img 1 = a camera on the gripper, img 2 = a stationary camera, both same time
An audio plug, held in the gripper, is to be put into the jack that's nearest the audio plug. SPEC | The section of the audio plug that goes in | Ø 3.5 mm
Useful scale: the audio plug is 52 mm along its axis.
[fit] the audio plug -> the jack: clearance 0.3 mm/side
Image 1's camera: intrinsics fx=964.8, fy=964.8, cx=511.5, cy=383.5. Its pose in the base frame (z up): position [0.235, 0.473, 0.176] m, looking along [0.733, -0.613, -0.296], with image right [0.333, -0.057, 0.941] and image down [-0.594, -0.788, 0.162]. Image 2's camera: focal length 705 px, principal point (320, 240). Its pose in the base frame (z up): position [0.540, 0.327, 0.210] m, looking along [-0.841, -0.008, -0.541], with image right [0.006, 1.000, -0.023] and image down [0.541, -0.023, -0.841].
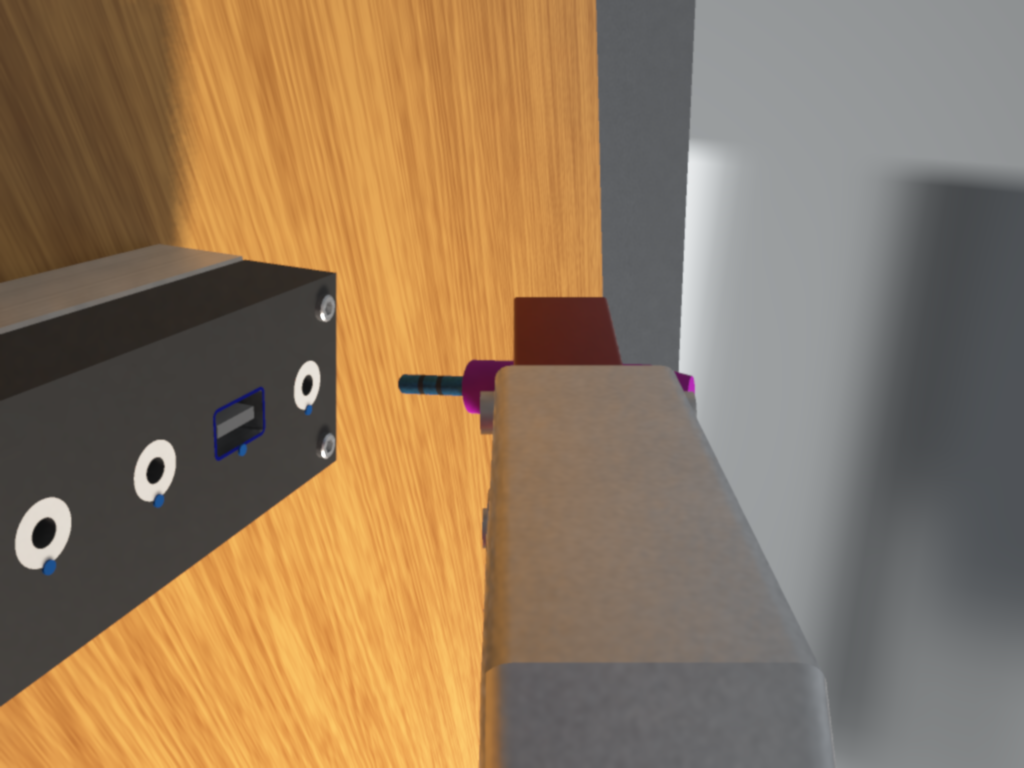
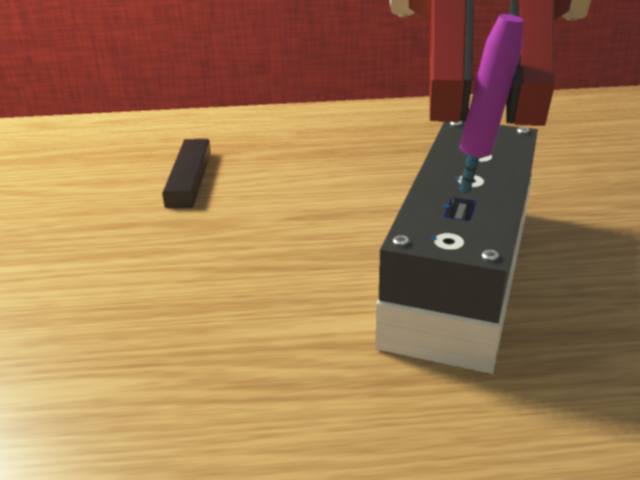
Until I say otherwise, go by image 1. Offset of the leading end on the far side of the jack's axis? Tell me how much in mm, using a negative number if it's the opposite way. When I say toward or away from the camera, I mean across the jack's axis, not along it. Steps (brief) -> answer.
Image 1: leading end at (401, 383), jack at (307, 385)
Image 2: leading end at (464, 191), jack at (448, 241)
Let g be the gap along the axis, d the offset away from image 1's camera, and s the offset downward in image 1
s ≈ -3.3 mm
In image 1 it looks 16.1 mm out along the axis: 0.87 g + 0.49 d + 0.01 s = 16.1
In image 2 it looks 15.3 mm out along the axis: 0.84 g - 0.47 d + 0.27 s = 15.3
Solving: g = 18.9 mm, d = -0.7 mm
=> -0.7

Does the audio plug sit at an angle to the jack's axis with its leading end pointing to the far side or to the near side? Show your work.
If it were straight, the audio plug would be seen about 66° from end-on
It's seen about 62° from end-on
Its tail end leans 66 - 62 = 4° to the near side, so its leading end points to the far side
=> Far side

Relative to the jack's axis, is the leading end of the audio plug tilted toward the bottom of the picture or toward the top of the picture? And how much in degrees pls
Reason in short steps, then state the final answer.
Leading end at (401, 383)
10 mm back along its center line: (451, 385)
If it were straight, that would be at (452, 393)
The difference has a component of 7.0 px toward the top of the picture
At about 5.69 px/mm, that's 7.0 / 5.69 = 1.2 mm
Its tail end leans asin(1.2 / 10) = 7° that way, so its leading end points toward the bottom of the picture
=> Down, 7°
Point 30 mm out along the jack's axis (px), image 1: (456, 412)
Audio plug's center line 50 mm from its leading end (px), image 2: (509, 25)
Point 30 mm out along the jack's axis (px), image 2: (456, 155)
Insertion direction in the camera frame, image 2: [0.02, 0.84, 0.54]
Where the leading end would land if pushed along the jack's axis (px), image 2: (459, 244)
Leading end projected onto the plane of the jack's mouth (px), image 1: (308, 367)
